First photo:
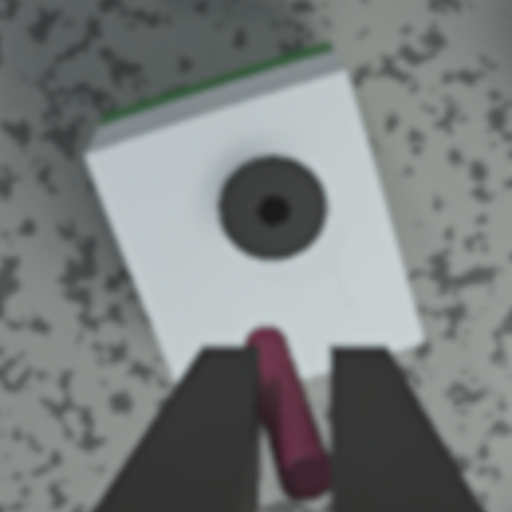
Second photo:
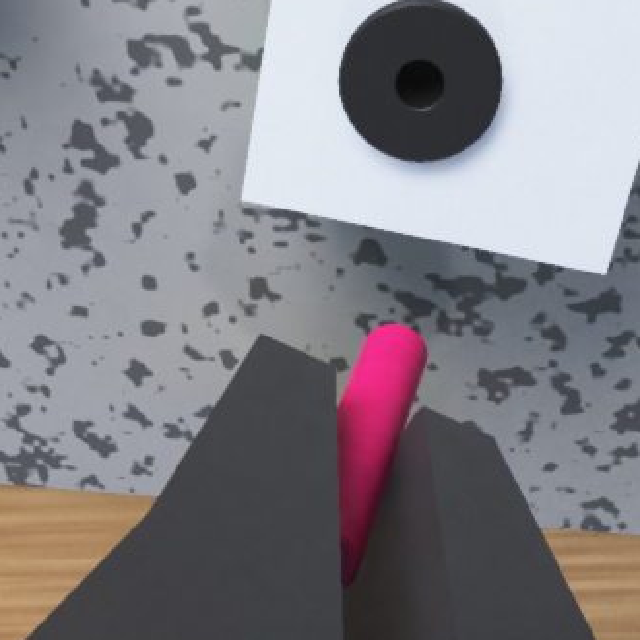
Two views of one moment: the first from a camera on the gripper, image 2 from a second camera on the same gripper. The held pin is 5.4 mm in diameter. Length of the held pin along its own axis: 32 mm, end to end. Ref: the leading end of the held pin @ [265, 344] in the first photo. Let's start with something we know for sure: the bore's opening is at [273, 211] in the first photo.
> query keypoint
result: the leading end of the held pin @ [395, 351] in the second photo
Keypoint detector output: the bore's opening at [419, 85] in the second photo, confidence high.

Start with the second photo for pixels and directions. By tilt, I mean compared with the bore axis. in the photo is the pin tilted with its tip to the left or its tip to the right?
right
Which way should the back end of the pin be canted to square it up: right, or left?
It should be canted right.
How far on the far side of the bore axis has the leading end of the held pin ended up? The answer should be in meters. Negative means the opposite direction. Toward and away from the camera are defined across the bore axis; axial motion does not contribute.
0.0046
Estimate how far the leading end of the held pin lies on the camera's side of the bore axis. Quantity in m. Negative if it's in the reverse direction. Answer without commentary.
-0.0046
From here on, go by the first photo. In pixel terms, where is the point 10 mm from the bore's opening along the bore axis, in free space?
[275, 230]
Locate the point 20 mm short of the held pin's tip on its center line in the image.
[289, 422]
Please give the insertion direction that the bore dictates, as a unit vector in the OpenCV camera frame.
[-0.08, -0.48, 0.87]
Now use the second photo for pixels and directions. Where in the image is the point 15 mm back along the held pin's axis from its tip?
[363, 439]
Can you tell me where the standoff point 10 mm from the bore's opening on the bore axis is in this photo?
[415, 111]
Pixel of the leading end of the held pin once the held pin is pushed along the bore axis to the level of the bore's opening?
[430, 125]
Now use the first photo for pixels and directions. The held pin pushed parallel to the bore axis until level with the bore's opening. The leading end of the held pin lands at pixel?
[253, 191]
